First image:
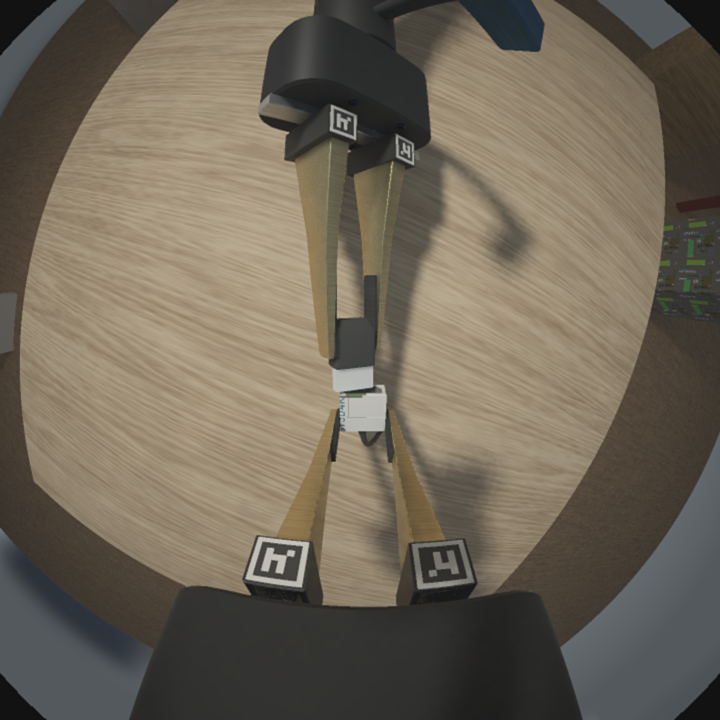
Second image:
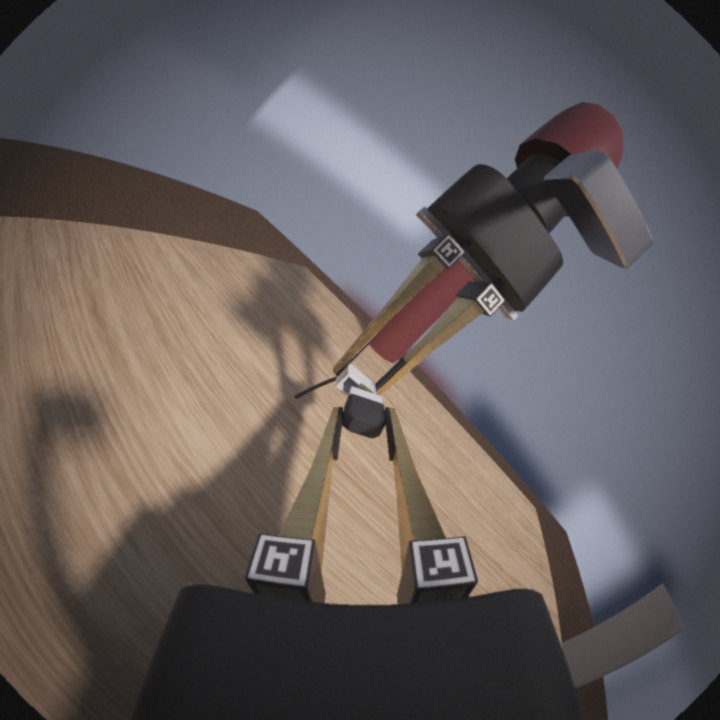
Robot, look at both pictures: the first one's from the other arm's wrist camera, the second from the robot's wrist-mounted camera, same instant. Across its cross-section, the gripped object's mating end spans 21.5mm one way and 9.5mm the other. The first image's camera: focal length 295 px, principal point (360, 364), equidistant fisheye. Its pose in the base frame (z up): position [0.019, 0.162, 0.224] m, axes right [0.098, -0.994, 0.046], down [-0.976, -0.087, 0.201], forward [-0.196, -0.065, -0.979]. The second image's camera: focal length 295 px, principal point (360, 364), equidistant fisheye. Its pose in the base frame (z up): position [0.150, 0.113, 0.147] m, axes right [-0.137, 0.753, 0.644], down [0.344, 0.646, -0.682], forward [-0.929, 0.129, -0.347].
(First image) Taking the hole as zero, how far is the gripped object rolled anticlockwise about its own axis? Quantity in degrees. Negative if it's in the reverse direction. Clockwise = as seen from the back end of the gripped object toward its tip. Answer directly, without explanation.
21
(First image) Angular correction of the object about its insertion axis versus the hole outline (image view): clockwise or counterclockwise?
clockwise
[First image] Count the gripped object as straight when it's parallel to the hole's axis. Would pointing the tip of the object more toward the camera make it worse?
Yes
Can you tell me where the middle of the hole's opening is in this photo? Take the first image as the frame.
(362, 389)
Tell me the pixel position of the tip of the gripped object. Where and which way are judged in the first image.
(351, 387)
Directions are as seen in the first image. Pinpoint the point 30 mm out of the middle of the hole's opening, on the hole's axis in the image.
(363, 338)
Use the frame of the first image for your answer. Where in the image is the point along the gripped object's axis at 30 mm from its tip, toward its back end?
(351, 334)
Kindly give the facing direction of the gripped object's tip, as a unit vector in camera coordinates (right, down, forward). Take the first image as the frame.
[0.00, 0.96, 0.26]
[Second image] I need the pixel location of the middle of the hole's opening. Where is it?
(356, 391)
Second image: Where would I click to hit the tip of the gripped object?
(364, 397)
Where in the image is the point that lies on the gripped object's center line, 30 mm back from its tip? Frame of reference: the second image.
(363, 421)
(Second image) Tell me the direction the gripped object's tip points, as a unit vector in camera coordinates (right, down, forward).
[0.02, -0.36, 0.93]
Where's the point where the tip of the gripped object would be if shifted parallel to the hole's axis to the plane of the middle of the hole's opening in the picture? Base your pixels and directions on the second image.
(364, 396)
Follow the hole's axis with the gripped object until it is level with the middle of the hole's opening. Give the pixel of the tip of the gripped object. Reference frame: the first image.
(351, 390)
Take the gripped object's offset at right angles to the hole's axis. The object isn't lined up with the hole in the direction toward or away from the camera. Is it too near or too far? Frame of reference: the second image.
Too far
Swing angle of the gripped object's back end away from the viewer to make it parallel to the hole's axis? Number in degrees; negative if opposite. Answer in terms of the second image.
-4
